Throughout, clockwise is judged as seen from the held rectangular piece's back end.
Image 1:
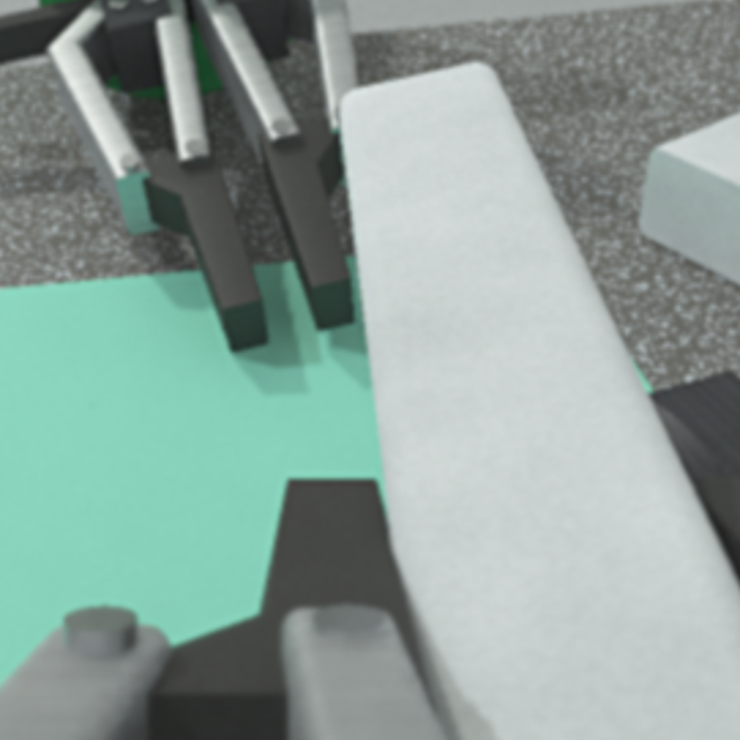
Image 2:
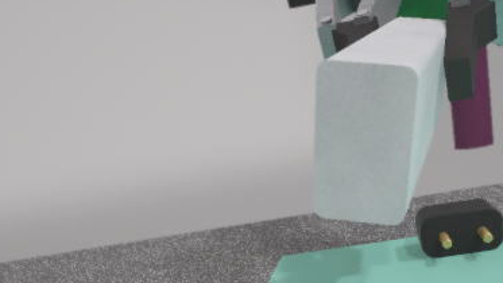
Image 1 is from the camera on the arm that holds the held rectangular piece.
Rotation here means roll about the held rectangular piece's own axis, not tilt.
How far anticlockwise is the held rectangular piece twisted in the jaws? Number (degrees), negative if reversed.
+13
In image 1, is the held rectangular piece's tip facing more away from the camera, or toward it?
Away
